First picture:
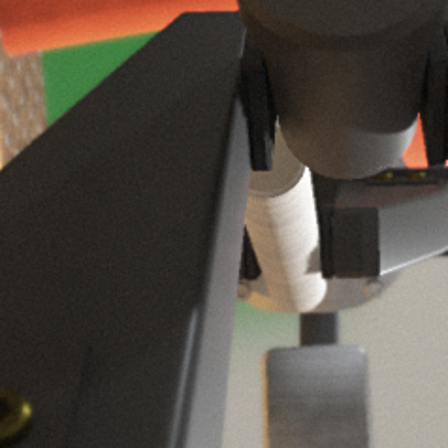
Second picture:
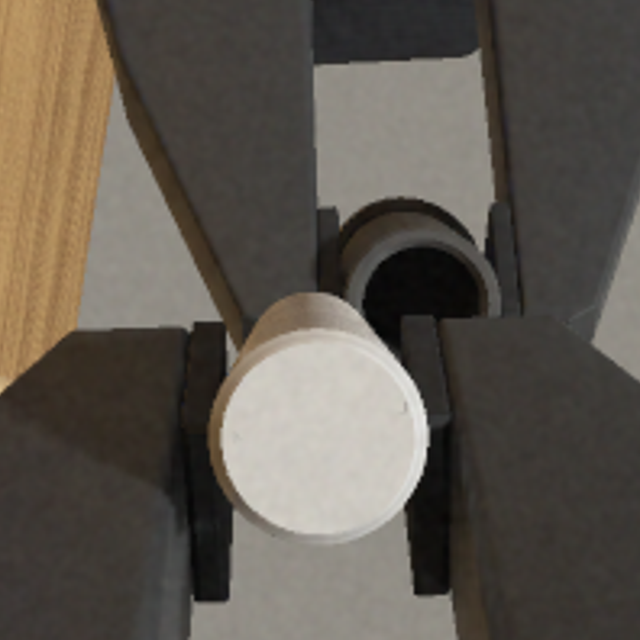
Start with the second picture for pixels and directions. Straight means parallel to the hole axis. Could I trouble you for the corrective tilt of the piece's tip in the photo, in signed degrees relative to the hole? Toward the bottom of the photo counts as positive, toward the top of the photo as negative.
-3.8°

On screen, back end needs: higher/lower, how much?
Lower, 3.8°

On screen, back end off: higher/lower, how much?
Higher, 3.8°

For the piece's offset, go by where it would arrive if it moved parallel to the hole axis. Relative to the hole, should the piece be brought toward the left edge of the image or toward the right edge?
It should be brought toward the right edge.

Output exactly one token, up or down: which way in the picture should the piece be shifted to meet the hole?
up

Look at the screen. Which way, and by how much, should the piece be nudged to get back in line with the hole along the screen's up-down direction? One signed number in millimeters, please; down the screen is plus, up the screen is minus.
-2.3 mm
